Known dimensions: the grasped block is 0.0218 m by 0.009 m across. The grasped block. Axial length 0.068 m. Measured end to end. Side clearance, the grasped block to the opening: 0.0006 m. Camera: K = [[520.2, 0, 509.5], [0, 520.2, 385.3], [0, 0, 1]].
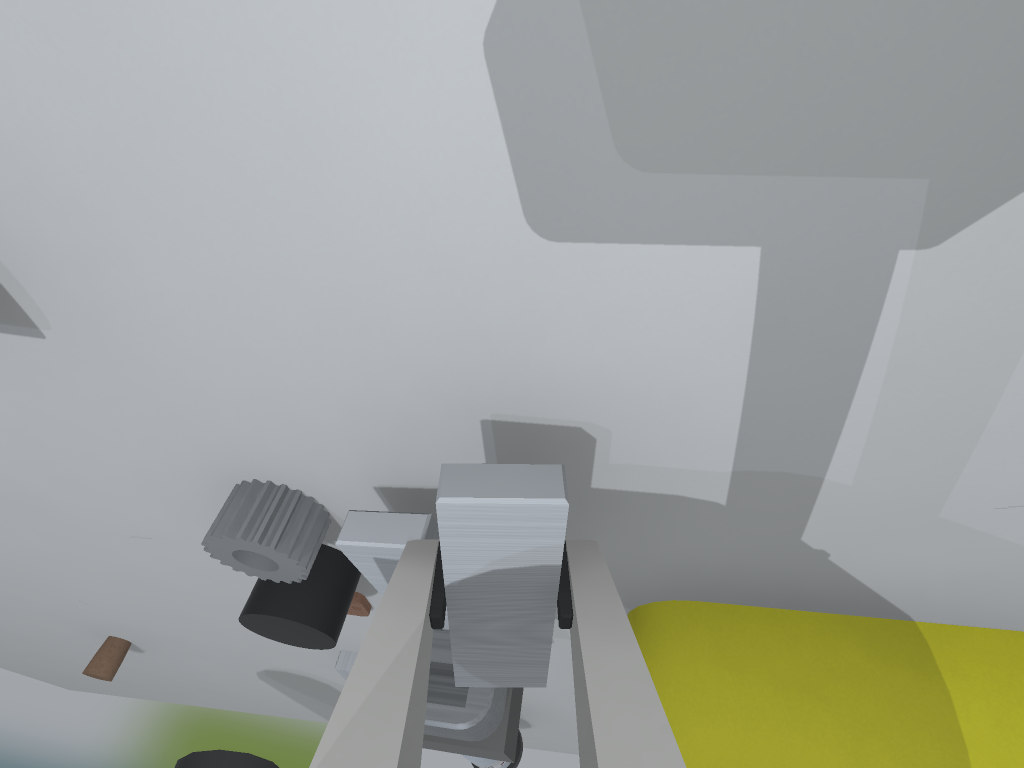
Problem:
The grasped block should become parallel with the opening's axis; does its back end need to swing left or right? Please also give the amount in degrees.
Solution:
12° left
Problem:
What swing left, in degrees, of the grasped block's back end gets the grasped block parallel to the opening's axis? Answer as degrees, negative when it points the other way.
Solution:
12
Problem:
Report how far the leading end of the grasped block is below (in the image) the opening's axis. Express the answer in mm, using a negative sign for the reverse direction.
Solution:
3
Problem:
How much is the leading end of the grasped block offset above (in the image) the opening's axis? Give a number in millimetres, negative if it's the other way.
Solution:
-3
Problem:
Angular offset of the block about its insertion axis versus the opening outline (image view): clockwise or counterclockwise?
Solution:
counterclockwise
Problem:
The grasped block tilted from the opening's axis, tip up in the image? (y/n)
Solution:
No
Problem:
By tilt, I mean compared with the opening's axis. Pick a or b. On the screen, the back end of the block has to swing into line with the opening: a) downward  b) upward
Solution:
a
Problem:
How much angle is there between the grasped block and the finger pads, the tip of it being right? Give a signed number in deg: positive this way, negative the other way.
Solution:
-1
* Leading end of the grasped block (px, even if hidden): (501, 669)
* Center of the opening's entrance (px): (430, 681)
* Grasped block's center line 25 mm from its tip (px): (501, 615)
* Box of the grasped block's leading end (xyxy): [458, 653, 543, 686]
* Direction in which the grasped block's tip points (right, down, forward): [-0.01, 0.80, 0.60]
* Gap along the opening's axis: 18 mm
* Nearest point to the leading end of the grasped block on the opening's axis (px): (409, 662)
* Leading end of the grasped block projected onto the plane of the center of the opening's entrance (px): (514, 688)
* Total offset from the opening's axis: 24 mm
